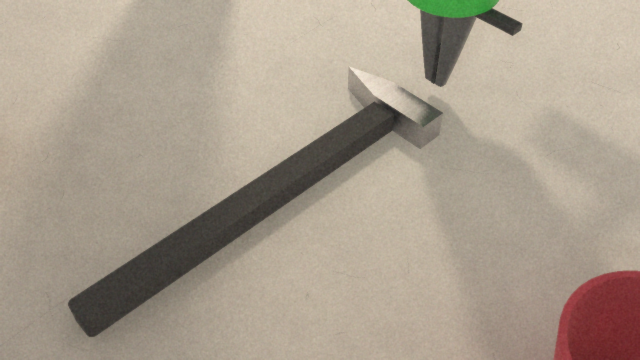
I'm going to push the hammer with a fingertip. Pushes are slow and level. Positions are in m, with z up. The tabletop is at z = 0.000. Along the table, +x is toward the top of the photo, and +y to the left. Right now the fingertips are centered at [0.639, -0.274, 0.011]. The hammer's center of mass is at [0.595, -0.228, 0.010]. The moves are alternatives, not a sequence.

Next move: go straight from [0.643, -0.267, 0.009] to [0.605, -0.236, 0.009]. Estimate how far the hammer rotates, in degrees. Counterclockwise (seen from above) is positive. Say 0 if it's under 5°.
0

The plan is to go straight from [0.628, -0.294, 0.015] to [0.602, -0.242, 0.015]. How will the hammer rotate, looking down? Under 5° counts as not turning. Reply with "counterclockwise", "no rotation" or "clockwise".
no rotation

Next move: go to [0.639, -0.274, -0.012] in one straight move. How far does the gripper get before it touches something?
About 0.011 m
